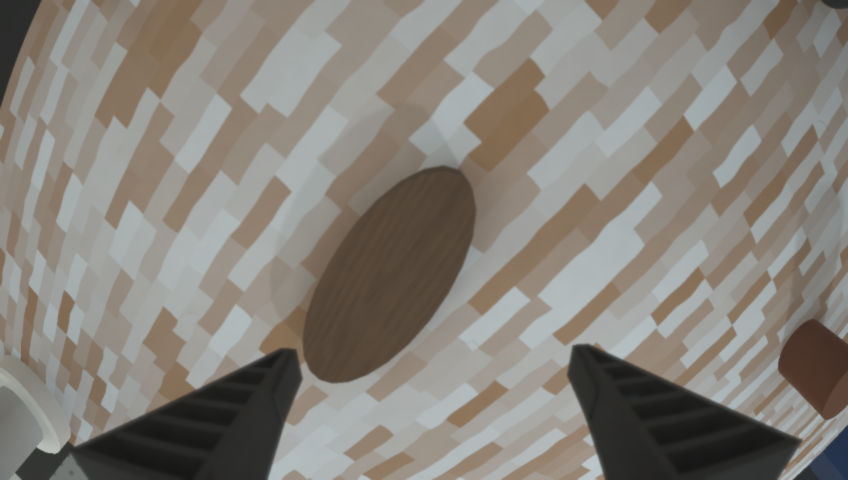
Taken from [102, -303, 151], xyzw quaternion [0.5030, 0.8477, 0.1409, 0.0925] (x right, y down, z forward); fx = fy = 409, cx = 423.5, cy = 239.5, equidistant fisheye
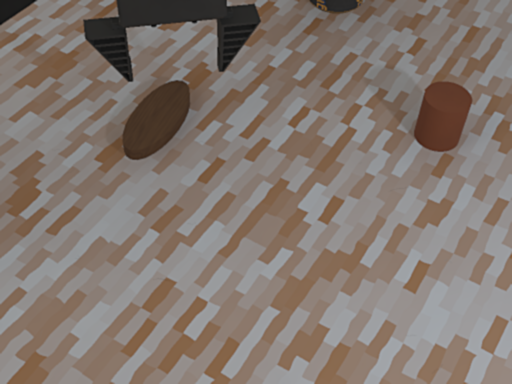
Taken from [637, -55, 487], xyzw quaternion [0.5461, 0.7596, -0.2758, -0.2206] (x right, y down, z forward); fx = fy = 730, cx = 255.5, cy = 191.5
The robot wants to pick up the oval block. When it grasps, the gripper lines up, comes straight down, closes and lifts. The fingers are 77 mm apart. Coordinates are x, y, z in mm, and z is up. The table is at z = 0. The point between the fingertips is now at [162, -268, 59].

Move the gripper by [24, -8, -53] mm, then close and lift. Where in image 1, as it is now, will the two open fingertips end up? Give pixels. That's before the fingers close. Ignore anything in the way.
[297, 320] and [480, 320]

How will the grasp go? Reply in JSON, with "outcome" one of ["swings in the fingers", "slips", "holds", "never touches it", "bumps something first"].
{"outcome": "holds"}

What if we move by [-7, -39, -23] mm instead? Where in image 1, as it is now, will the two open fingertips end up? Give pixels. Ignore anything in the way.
[223, 253] and [461, 250]

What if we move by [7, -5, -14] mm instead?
[291, 347] and [532, 346]

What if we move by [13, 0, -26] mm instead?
[307, 345] and [525, 344]
